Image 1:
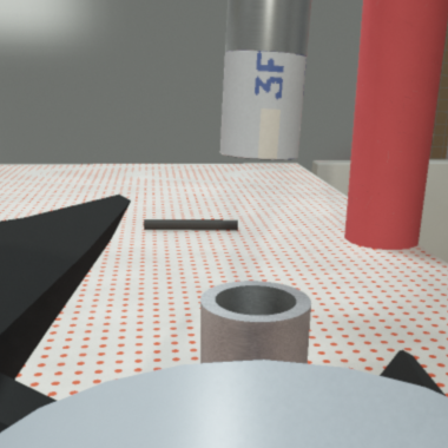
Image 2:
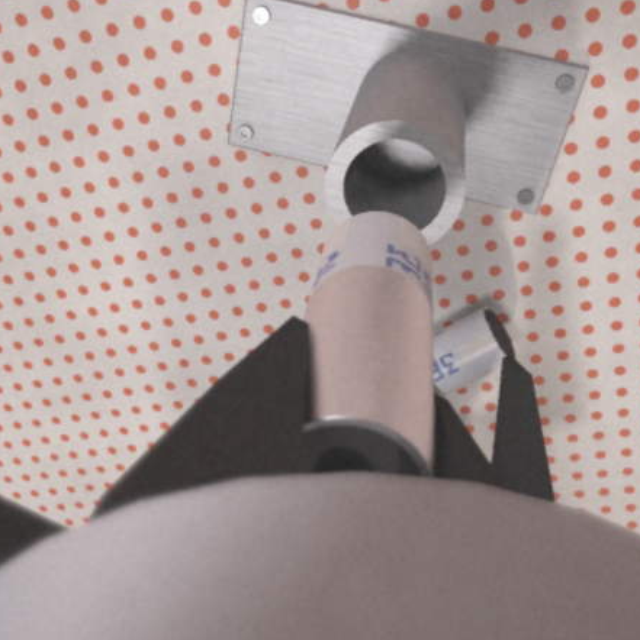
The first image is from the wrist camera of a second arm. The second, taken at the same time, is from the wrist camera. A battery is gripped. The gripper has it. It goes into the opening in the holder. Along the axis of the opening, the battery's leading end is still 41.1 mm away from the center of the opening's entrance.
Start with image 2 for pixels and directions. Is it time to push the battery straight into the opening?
Not yet. Swing the battery's rear end 4° away from the viewer, pivoting on its tip. Then guide it straight in.
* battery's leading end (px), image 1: (258, 156)
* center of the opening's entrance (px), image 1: (255, 299)
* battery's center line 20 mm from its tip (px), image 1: (264, 78)
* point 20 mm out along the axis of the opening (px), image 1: (257, 233)
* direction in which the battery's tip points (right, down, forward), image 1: [-0.06, 0.96, 0.29]
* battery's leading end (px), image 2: (376, 263)
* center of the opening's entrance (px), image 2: (394, 189)
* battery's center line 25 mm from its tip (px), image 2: (368, 322)
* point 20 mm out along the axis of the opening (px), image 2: (387, 224)
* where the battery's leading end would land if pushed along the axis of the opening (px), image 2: (392, 185)
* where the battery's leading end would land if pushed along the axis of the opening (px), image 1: (254, 298)
